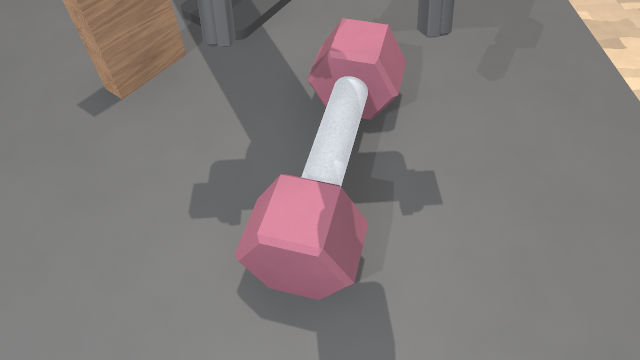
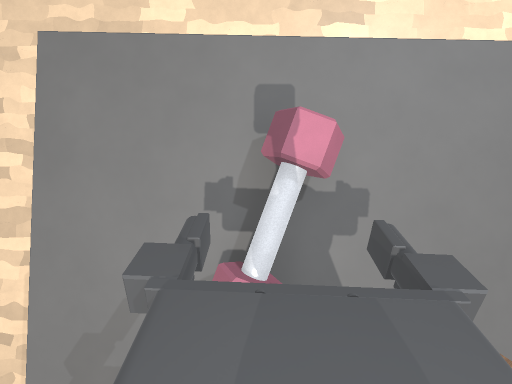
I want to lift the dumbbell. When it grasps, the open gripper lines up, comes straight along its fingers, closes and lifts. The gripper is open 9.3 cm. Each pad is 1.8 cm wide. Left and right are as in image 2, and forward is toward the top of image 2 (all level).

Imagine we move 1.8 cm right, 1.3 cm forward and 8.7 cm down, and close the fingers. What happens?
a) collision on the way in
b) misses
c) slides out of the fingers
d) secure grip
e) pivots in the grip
e

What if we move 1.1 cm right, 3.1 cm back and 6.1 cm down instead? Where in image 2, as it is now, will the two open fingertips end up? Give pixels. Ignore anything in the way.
[237, 257] and [351, 262]

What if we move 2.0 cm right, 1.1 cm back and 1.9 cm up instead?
[242, 254] and [425, 261]

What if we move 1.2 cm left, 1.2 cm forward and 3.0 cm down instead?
[200, 205] and [334, 210]

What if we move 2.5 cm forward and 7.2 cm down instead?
[225, 188] and [334, 193]
